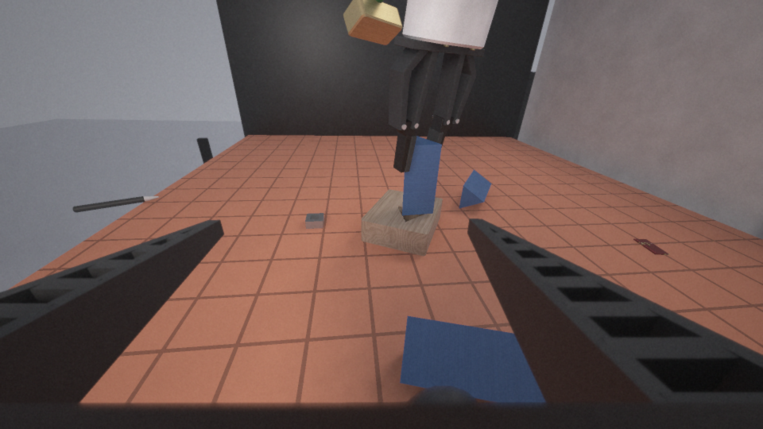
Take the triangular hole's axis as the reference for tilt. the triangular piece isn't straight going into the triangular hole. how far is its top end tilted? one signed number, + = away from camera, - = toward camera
-5.1°

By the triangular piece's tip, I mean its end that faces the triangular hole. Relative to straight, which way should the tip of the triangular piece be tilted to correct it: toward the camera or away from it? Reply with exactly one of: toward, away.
toward

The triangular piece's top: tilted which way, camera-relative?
Toward the camera.

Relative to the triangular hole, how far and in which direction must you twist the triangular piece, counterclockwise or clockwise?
Twist it 31.9° counterclockwise.

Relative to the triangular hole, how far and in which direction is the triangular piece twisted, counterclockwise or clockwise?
It's twisted 31.9° clockwise.

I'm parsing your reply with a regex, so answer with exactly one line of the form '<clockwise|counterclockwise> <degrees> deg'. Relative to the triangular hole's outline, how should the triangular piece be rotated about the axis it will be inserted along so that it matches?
counterclockwise 31.9 deg

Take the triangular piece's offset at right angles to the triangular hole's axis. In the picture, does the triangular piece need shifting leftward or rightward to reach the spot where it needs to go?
It needs shifting leftward.

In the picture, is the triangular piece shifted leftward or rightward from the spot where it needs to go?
It's shifted rightward.

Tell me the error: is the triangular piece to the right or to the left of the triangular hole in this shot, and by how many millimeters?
To the right, 4.9 millimeters
